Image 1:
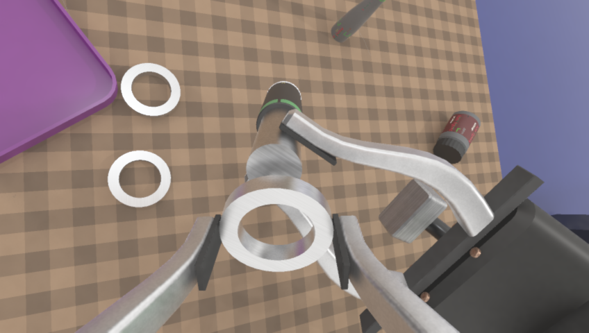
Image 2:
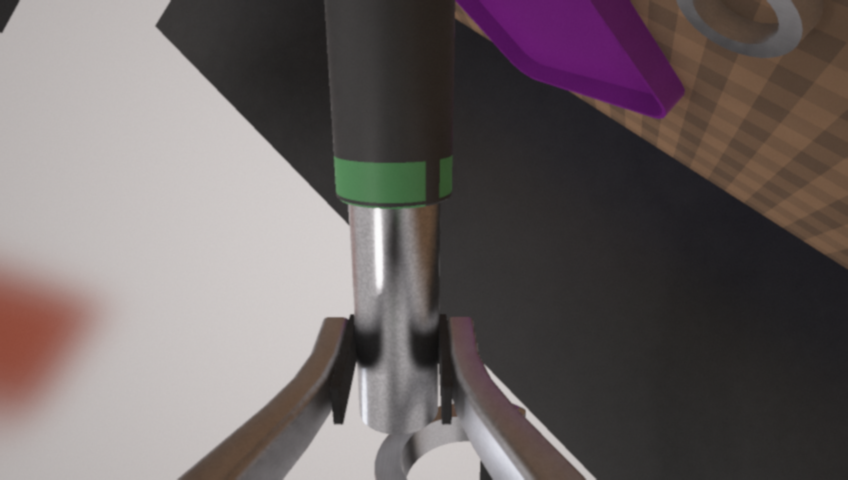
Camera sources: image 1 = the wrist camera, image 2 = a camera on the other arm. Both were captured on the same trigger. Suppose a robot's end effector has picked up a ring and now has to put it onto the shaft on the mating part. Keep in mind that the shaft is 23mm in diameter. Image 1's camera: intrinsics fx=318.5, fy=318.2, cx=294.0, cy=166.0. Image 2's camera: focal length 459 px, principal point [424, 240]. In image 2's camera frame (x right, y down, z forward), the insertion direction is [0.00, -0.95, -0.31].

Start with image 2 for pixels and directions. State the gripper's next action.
Swing the ring's tail end 8° left and 5° away from the camera, pivoting on its leading end. Shift the ring 17 mm left and 13 mm away from the camera. Then guide it straight on.

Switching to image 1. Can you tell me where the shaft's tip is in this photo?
[274, 170]

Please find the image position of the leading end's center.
[277, 219]

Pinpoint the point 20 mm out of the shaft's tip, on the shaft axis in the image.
[271, 193]

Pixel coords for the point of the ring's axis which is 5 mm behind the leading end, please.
[276, 227]

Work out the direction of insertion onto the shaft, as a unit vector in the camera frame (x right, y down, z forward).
[0.00, -0.40, 0.92]

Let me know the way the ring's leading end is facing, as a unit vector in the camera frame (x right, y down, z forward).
[0.00, -0.54, 0.84]

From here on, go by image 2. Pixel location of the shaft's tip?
[398, 406]

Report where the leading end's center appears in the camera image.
[457, 451]

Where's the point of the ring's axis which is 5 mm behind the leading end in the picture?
[459, 467]

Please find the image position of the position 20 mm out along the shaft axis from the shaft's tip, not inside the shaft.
[400, 461]

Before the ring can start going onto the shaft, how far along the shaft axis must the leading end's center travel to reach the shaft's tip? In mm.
5 mm

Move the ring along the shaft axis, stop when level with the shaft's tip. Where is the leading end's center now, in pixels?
[458, 438]

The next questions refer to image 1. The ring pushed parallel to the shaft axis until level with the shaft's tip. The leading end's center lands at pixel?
[277, 213]
